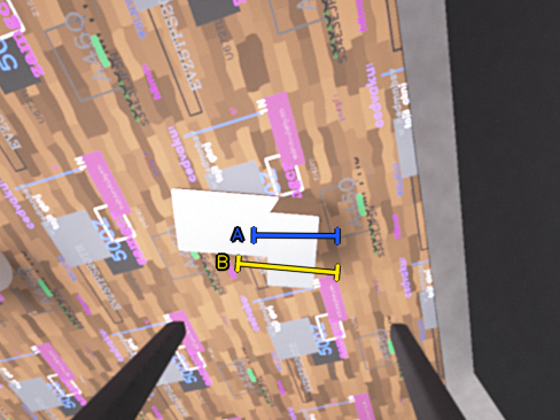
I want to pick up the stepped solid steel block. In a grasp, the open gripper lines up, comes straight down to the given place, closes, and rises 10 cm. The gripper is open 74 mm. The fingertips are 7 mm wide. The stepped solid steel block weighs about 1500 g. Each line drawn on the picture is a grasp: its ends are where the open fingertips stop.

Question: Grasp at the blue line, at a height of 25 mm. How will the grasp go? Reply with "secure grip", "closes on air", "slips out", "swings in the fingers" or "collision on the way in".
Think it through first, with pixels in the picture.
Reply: Open fingertips: [253, 235] and [337, 236]
Way in: clear.
The fingers overlap it by 41 mm from their tips.
Width at the pads: 36 mm
Once gripped, the pads press on it head-on.
Weight: about 1500 g
Center of mass: [274, 233], 17 mm horizontally from the middle of where it's gripped
The pads can hold that.
Answer: secure grip
